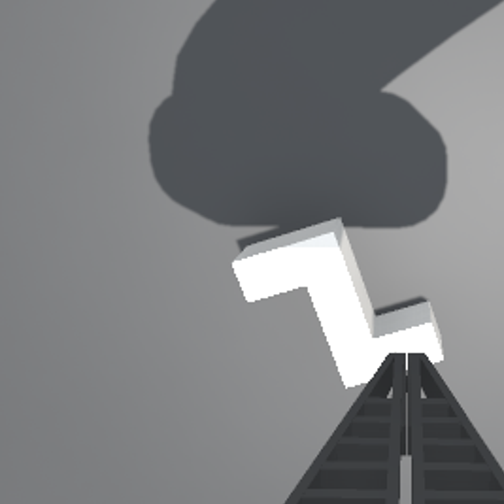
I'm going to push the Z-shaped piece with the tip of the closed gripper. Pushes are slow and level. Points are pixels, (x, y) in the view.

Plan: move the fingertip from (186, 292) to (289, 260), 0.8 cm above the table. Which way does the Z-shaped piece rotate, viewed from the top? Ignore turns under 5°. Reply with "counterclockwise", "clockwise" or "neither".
clockwise
